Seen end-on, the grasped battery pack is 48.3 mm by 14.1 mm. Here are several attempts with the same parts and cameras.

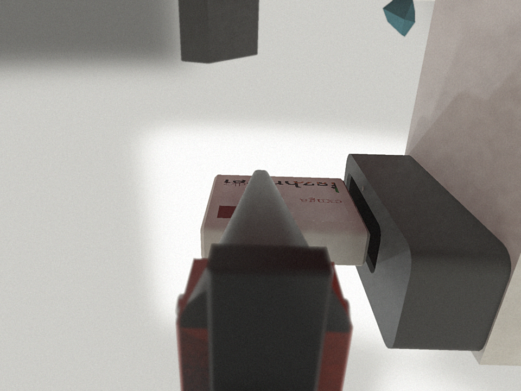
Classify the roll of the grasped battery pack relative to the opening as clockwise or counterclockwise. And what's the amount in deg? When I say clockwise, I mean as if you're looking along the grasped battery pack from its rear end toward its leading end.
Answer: 0.0°

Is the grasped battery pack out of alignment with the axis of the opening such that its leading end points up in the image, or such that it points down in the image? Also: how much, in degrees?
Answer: 0.0°

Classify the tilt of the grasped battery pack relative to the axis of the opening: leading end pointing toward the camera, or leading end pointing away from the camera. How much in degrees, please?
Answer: 0.0°
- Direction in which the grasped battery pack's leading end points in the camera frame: [1.00, 0.03, 0.01]

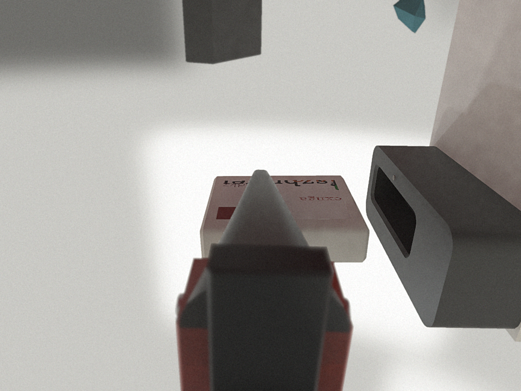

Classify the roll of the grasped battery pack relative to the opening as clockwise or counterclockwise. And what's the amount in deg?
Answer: 0.0°

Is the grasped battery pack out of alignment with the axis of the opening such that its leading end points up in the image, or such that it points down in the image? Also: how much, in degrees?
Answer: 1.2° up

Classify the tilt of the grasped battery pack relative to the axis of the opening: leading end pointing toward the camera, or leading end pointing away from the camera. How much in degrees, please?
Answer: 0.6° toward
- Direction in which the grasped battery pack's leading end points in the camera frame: [1.00, -0.01, -0.01]

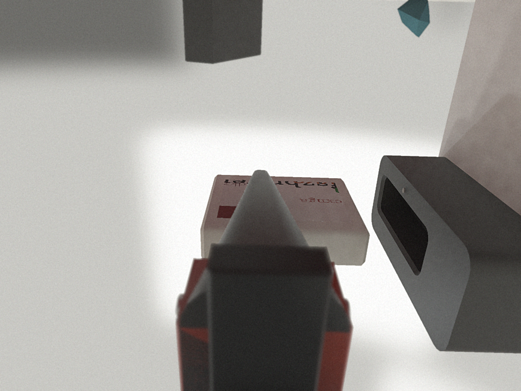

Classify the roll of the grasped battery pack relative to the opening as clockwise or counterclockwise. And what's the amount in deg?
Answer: 0.0°

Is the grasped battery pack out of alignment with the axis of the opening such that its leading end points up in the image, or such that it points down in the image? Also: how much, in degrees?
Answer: 0.0°

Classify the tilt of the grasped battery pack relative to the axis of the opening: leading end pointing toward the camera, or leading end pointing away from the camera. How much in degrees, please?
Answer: 0.0°
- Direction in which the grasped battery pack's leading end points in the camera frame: [1.00, 0.03, 0.01]

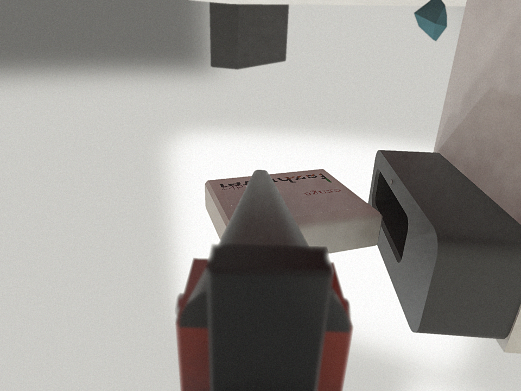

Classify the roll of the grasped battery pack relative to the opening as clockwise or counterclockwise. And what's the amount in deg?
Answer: 0.8° clockwise

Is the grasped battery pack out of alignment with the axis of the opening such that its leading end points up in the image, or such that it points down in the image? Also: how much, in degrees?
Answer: 9.6° up

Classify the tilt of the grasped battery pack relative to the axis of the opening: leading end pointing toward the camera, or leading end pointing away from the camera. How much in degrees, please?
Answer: 20.1° away
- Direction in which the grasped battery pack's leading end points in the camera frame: [0.95, -0.11, 0.29]

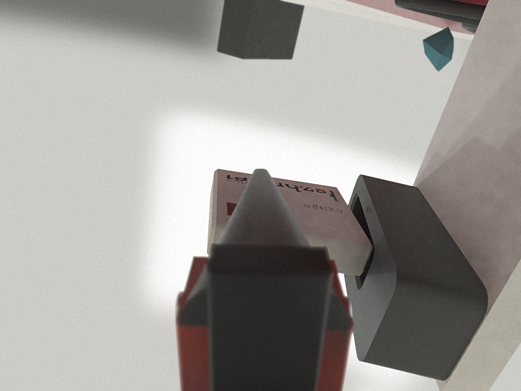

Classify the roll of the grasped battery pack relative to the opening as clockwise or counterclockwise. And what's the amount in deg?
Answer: 0.0°

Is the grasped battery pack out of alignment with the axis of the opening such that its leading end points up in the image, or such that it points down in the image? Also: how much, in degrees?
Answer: 4.9° up

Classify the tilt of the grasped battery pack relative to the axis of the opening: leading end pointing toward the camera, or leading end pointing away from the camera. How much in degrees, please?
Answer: 9.6° away
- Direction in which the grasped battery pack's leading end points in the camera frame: [0.98, 0.14, 0.16]

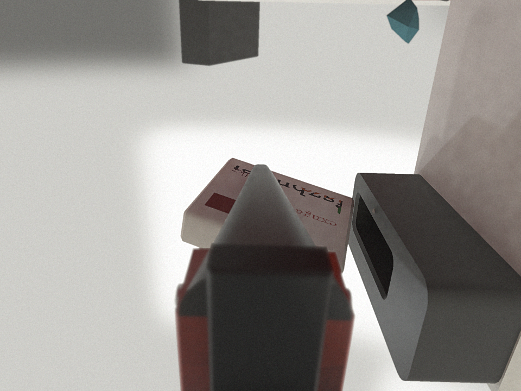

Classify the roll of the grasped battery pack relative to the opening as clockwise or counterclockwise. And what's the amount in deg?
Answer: 6.4° clockwise

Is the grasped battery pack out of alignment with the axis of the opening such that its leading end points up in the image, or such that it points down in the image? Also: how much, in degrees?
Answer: 18.1° down

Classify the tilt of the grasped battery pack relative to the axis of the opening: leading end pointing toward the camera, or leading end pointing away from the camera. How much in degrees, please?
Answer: 6.3° toward
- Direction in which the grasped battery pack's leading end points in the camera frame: [0.94, 0.32, -0.13]

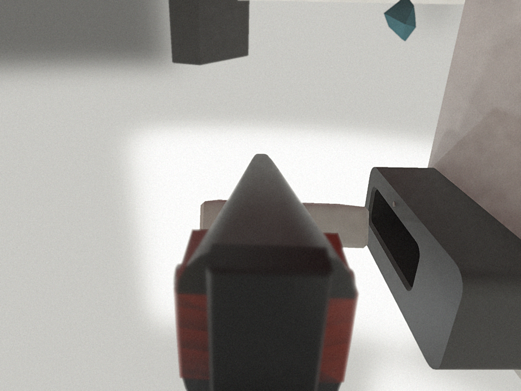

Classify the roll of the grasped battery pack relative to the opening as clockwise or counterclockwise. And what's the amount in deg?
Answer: 25.0° counterclockwise

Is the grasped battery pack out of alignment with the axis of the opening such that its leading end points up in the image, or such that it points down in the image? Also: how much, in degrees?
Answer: 1.3° down

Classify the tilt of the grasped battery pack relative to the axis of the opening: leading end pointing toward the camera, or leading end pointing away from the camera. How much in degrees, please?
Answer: 2.2° toward
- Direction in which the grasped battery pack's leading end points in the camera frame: [1.00, 0.04, -0.01]

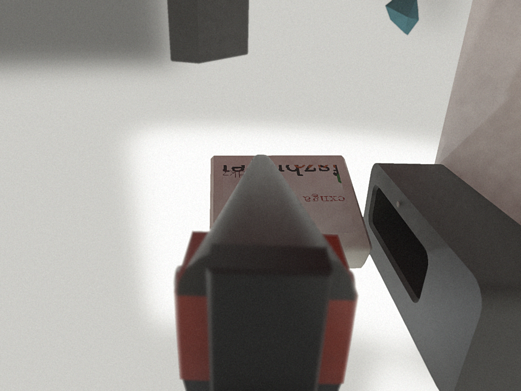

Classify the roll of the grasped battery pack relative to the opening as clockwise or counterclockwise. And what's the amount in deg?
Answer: 23.8° clockwise

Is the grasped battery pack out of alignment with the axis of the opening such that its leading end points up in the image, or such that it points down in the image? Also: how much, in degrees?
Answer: 1.8° up

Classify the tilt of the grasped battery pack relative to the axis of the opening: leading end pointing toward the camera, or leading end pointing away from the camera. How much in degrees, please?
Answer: 3.2° away
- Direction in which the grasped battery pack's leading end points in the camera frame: [1.00, -0.01, 0.09]
